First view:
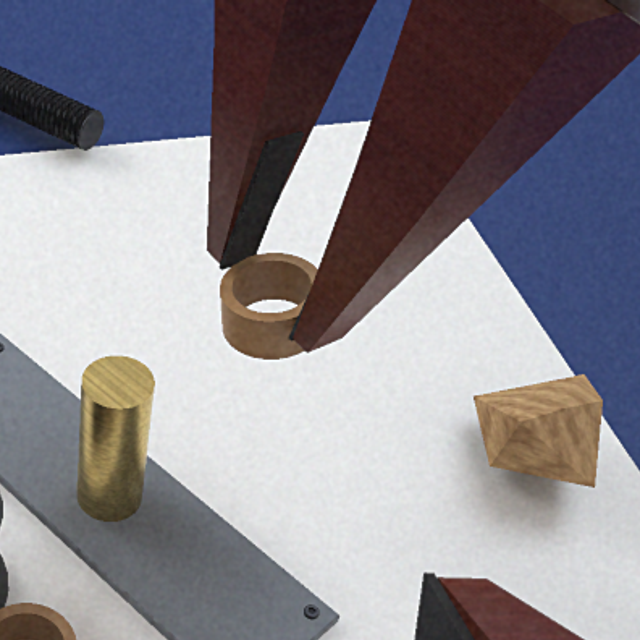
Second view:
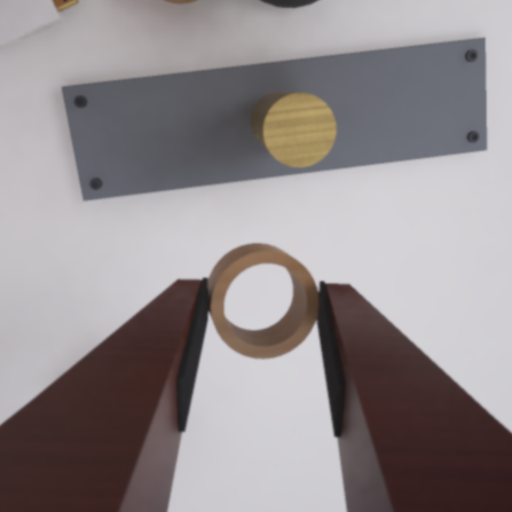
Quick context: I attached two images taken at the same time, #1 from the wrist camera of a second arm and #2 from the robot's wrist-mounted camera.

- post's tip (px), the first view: (118, 381)
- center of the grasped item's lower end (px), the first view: (272, 325)
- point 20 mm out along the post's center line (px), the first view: (122, 323)
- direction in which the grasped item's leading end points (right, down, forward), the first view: [0.14, 0.66, 0.74]
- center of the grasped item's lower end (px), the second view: (255, 292)
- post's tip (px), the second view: (299, 130)
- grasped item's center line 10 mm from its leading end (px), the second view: (263, 302)
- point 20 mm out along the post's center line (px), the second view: (313, 137)
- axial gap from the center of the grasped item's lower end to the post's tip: 8 mm
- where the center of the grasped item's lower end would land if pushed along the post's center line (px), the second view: (253, 282)
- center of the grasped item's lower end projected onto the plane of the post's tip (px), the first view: (267, 346)
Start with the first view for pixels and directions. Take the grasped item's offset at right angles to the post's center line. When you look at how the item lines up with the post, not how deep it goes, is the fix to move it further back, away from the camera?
No
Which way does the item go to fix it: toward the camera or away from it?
Toward the camera, 20 mm.
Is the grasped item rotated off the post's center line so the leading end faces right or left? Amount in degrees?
right, 10°
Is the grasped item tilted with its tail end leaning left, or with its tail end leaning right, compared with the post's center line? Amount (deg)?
left, 10°
